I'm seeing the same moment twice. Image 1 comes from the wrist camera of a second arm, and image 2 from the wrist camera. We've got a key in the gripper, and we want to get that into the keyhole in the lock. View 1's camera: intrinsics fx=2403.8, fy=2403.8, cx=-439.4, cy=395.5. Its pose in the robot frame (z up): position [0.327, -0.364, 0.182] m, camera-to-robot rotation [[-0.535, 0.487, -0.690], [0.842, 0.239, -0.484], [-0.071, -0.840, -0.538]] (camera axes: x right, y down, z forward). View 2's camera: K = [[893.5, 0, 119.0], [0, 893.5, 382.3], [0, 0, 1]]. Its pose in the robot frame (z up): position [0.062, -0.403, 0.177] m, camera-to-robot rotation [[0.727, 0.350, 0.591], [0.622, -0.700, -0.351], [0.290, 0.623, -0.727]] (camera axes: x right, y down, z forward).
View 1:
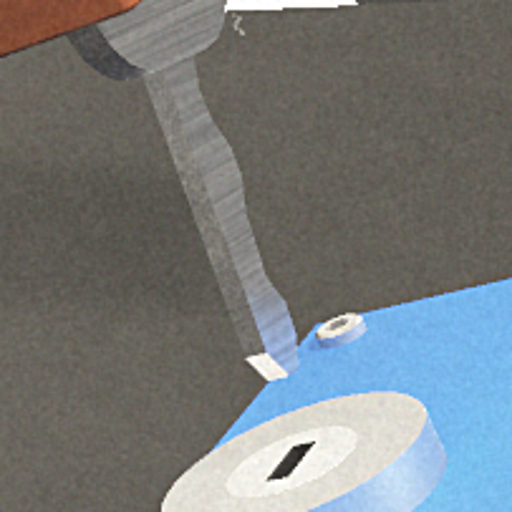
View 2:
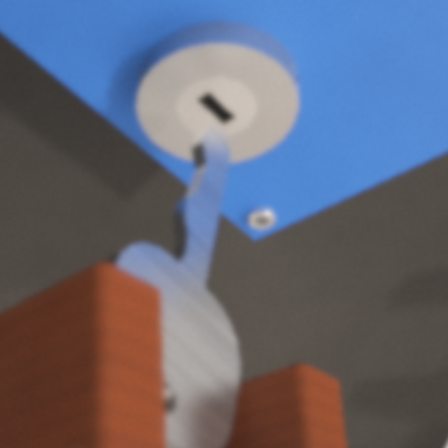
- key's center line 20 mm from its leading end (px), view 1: [209, 170]
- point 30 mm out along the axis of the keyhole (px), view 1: [155, 175]
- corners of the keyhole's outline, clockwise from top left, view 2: [196, 99], [208, 91], [236, 117], [223, 124]
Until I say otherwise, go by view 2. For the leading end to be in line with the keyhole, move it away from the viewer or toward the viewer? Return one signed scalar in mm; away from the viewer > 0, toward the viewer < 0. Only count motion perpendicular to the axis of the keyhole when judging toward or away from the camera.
2.9
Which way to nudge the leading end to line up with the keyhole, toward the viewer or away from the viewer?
away
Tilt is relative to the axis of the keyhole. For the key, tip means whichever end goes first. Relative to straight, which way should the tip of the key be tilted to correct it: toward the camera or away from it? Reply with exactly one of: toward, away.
toward
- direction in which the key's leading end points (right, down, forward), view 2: [0.20, -0.80, 0.56]
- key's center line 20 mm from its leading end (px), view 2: [194, 224]
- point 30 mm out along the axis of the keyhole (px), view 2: [210, 263]
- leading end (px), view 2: [214, 131]
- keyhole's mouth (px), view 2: [216, 108]
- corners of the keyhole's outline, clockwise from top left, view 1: [293, 446], [316, 441], [288, 477], [264, 482]
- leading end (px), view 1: [283, 374]
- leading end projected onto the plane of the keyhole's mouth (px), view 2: [215, 94]
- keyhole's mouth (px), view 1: [290, 461]
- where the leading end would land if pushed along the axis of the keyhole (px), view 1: [317, 446]
